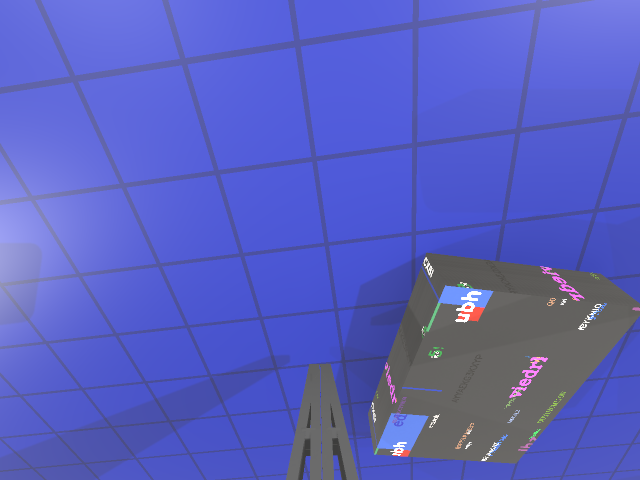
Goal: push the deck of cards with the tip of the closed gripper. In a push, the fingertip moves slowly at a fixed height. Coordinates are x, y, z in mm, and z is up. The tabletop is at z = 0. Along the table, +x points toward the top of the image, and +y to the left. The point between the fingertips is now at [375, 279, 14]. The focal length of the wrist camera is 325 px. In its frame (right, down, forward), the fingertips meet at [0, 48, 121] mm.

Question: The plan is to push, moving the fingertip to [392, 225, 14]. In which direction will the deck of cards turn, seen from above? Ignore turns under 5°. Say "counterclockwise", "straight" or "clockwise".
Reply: clockwise

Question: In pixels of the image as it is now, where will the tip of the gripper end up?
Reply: [472, 331]

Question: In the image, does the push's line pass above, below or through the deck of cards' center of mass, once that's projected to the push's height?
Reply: Above it

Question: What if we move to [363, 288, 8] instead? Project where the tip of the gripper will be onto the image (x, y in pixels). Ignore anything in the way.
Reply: [296, 375]

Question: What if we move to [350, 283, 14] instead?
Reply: [308, 408]

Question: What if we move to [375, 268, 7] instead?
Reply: [346, 352]
